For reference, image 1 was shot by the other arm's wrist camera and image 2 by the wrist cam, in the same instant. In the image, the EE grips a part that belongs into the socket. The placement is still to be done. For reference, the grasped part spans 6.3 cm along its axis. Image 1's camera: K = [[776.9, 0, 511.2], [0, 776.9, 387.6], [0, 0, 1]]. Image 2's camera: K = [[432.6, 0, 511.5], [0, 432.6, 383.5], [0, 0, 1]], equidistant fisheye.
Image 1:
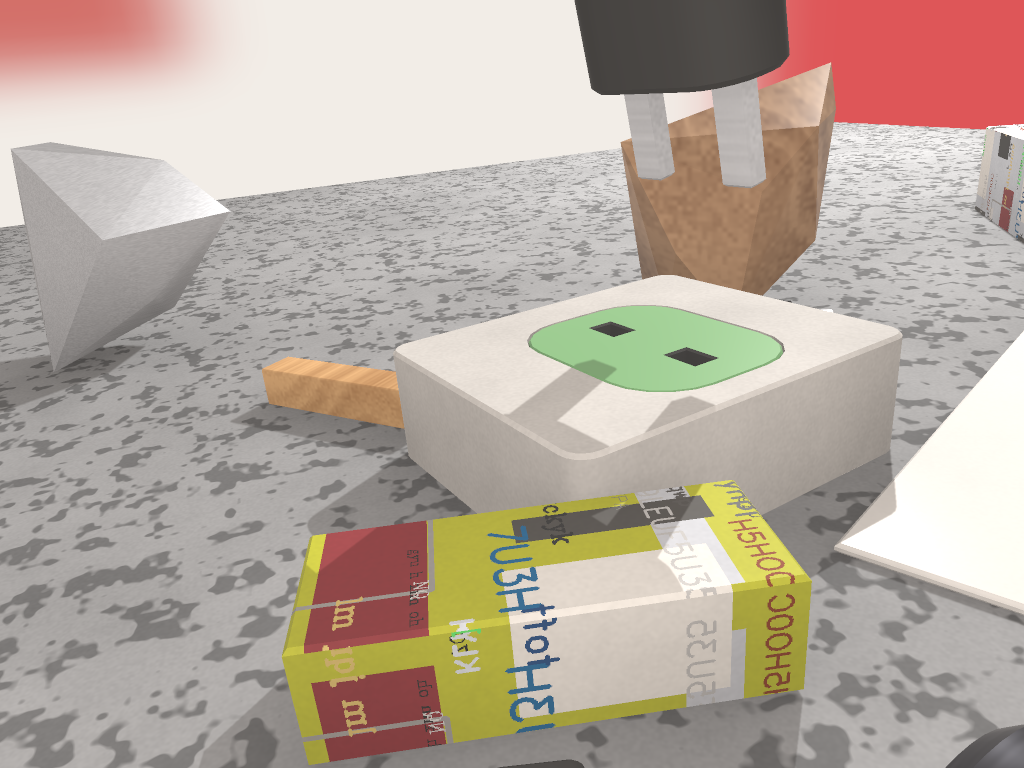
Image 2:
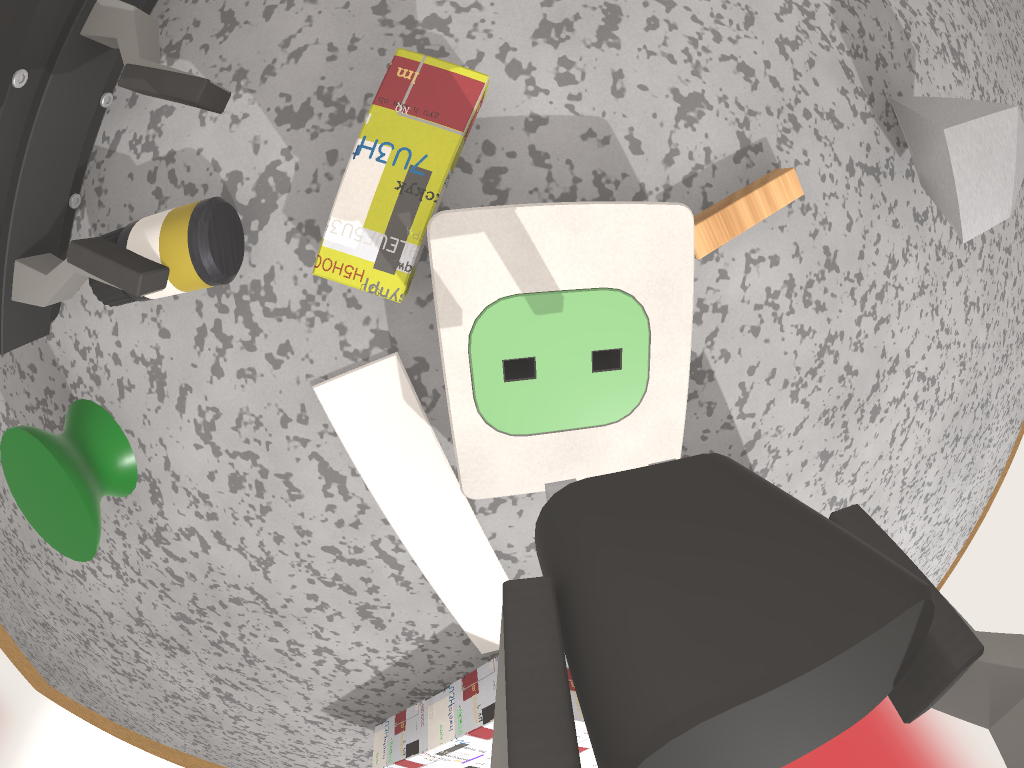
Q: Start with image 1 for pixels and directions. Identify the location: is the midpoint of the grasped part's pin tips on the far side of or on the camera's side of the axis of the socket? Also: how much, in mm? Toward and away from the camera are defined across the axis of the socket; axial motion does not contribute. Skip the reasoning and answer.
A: 13.6 mm to the far side

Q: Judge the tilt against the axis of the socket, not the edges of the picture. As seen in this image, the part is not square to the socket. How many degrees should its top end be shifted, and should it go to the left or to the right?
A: 8 degrees, to the right

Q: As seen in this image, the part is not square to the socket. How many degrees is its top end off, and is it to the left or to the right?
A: 8 degrees, to the left

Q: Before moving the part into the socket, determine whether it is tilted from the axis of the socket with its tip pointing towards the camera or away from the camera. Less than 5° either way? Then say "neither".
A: Away

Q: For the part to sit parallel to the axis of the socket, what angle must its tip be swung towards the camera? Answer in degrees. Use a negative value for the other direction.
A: 8

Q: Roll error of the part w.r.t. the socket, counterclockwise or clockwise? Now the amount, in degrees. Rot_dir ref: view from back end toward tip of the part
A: 2° counterclockwise

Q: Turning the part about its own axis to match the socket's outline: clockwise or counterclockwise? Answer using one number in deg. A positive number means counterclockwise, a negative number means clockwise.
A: -2

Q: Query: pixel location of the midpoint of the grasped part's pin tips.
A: (698, 180)

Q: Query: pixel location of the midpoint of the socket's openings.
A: (649, 341)

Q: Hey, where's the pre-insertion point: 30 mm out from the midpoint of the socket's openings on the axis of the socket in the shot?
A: (645, 179)

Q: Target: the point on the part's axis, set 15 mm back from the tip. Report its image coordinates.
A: (687, 99)

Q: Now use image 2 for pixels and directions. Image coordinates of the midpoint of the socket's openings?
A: (564, 364)

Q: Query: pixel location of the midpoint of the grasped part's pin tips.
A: (612, 479)

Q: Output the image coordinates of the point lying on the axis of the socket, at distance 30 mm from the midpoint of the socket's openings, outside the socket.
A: (601, 417)

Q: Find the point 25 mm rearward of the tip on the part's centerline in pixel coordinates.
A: (660, 538)

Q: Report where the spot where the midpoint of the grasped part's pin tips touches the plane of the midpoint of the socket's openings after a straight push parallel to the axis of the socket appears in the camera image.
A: (579, 421)

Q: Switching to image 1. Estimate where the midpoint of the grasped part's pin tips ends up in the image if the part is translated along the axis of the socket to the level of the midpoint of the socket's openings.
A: (697, 318)

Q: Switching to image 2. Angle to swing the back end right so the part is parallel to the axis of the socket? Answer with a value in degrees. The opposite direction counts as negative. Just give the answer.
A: 1

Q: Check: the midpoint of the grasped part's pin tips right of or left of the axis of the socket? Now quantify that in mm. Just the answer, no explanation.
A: 4.7 mm right

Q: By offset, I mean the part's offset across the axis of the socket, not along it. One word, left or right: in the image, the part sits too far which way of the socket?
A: right

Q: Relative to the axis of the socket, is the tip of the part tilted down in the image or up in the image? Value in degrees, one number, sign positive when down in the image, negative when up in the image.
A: 11

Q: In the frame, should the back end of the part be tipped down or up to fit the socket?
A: down

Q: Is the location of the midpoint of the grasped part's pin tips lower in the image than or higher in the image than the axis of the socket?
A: Lower
